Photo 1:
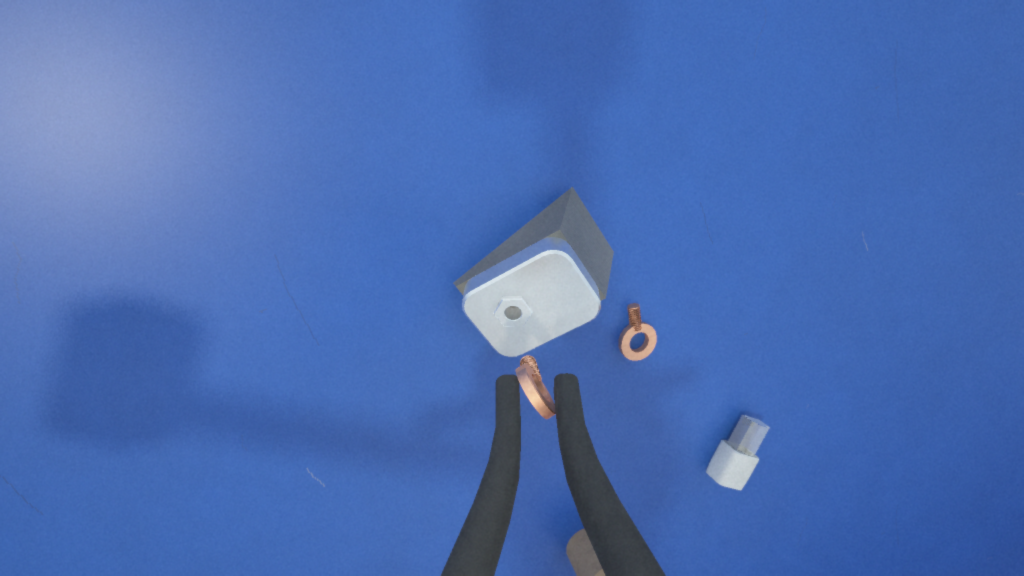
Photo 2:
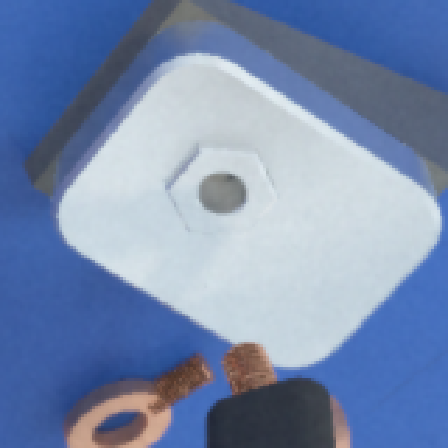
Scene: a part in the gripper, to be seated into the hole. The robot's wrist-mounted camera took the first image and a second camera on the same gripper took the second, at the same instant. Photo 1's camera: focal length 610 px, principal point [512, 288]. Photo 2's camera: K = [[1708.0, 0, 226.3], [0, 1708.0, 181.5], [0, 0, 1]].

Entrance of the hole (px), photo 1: [513, 313]
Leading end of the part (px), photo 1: [527, 362]
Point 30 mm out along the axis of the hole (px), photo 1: [510, 373]
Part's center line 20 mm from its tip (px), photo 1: [538, 399]
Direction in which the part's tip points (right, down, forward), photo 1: [-0.13, -0.38, 0.92]
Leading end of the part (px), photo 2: [244, 358]
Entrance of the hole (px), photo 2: [221, 194]
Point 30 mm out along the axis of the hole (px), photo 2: [228, 351]
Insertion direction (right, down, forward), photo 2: [-0.03, -0.52, 0.85]
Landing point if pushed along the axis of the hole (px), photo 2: [236, 227]
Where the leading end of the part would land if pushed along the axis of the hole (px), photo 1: [527, 313]
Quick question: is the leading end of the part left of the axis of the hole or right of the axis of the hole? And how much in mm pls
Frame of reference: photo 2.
Right, 1.6 mm
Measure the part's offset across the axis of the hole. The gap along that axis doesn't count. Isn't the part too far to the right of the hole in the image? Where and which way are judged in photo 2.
Yes
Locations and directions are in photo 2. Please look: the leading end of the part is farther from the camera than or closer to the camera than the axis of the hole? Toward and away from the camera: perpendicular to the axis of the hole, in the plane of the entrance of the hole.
Farther
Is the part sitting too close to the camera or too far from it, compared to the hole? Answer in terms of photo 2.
Too far
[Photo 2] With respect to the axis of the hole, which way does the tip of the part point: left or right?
Left
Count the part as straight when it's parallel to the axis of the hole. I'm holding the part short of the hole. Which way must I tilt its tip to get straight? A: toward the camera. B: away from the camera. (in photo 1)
A
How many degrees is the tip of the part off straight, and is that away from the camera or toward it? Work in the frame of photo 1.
10.4°, away from the camera
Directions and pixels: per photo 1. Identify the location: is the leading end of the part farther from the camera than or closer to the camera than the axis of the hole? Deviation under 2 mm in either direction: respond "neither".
neither
